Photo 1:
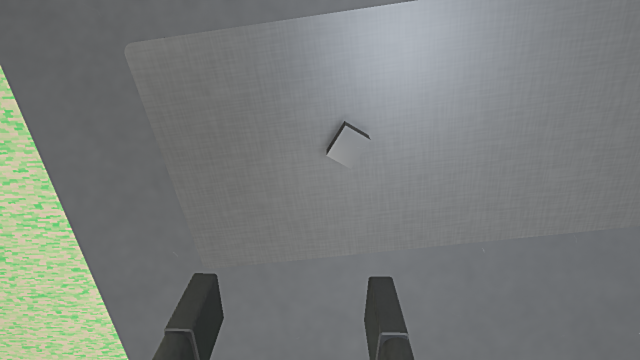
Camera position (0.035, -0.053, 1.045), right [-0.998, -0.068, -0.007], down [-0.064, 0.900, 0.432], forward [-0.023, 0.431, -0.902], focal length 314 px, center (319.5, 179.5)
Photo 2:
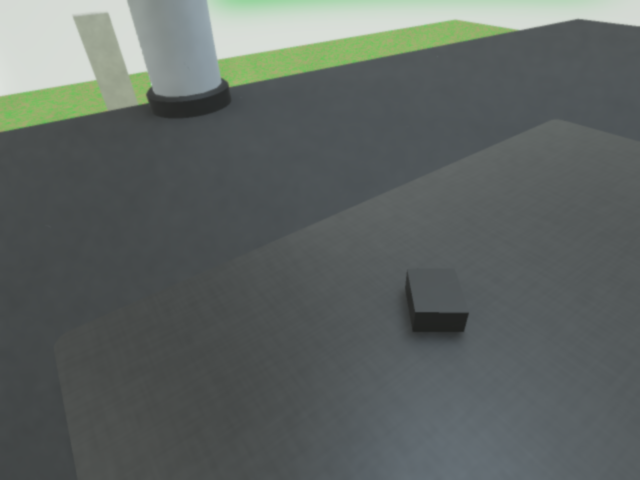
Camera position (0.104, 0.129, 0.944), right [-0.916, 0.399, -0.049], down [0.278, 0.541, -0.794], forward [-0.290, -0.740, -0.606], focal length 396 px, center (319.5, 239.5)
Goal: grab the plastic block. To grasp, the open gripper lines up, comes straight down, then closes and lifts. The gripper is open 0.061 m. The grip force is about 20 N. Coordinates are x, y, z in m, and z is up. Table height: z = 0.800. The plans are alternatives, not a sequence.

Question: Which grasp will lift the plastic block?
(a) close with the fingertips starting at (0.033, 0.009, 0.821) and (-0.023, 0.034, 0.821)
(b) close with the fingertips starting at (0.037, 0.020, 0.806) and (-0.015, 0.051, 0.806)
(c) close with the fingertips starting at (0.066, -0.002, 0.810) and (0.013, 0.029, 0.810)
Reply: (b)

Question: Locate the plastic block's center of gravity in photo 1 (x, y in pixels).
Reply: (347, 145)

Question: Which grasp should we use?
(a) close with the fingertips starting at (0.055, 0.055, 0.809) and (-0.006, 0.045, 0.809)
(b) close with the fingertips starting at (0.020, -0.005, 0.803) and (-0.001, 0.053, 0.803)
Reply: (b)

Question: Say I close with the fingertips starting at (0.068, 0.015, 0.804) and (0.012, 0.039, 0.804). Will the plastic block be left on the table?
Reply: Yes.
